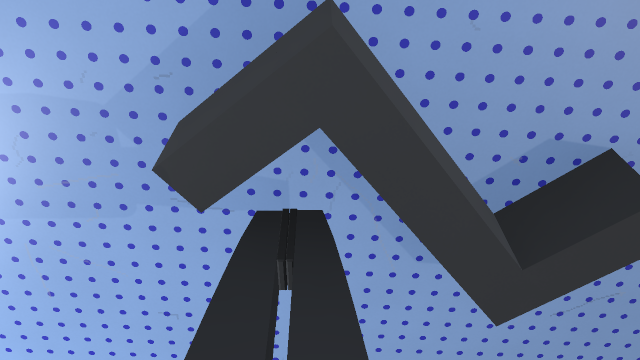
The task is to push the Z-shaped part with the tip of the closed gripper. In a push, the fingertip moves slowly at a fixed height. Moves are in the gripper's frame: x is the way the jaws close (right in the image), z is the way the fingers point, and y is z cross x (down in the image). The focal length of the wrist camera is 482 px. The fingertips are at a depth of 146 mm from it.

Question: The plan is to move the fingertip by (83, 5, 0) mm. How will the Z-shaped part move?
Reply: It slides, and turns counterclockwise by about 25° (seen from above).

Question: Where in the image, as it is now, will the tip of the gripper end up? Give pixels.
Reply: (562, 231)

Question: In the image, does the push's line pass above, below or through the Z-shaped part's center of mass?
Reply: Below it

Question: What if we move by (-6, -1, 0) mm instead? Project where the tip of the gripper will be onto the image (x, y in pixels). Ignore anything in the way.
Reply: (269, 220)
